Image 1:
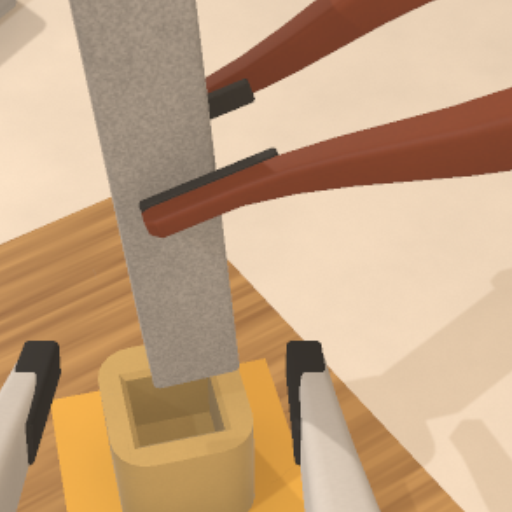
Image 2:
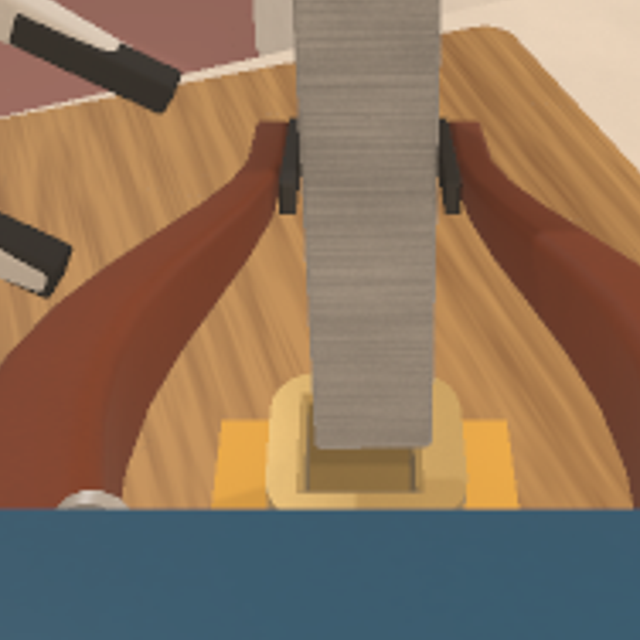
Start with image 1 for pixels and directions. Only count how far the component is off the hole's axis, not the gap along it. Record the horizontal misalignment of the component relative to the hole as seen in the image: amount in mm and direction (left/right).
5 mm right
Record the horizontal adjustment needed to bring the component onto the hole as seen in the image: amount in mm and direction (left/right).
5 mm left
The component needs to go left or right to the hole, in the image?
Left
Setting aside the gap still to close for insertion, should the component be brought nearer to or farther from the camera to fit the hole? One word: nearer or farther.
nearer
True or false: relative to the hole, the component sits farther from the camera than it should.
True
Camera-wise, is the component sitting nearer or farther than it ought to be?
farther
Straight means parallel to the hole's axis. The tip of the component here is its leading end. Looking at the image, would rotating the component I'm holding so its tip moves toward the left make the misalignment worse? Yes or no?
No
